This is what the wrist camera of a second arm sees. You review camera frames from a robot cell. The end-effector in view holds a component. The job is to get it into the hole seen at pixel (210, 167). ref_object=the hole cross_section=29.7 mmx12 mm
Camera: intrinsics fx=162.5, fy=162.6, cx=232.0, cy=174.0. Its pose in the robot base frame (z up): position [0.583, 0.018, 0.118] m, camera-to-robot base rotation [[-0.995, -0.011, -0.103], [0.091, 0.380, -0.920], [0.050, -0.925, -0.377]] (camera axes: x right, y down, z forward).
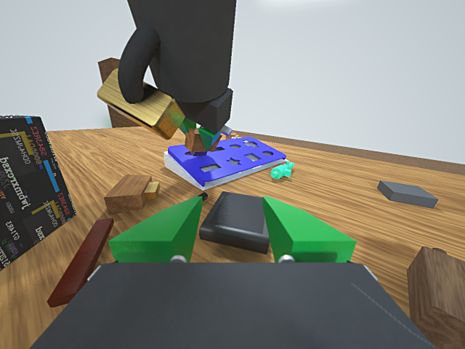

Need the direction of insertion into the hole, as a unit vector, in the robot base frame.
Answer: [0.14, -0.18, -0.97]
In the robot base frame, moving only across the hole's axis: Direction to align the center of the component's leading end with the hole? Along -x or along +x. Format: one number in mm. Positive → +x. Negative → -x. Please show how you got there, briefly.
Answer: Move right ≈ 20.6 mm, along [-0.99, -0.03, -0.14]
Move to the far side ≈ -27.6 mm, along [0.00, -0.98, 0.18]
x: 20.6 × -0.99 + -27.6 × 0.0 = -20.4 mm
So: -20.4
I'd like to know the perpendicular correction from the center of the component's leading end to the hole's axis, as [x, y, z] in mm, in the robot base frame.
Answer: [-20.4, 26.6, -7.9]
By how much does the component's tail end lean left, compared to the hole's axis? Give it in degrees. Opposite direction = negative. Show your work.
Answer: Leading end at (198, 154)
20 mm back along its center line: (202, 143)
If it were straight, that would be at (199, 142)
The difference has a component of 2.5 px right
At about 0.68 px/mm, that's 2.5 / 0.68 = 3.7 mm
Its tail end leans asin(3.7 / 20) = 11° that way, so its leading end points left
So: -11
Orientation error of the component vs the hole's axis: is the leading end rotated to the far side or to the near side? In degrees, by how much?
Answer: Near side, 2°
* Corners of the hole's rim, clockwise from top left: (199, 167), (215, 163), (220, 167), (204, 171)
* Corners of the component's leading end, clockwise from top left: (190, 153), (202, 152), (205, 155), (193, 156)
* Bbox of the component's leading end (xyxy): [190, 152, 205, 156]
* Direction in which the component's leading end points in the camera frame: [-0.38, 0.81, 0.45]
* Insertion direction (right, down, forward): [-0.21, 0.83, 0.52]
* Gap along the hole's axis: 3.9 mm
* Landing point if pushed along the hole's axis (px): (198, 156)
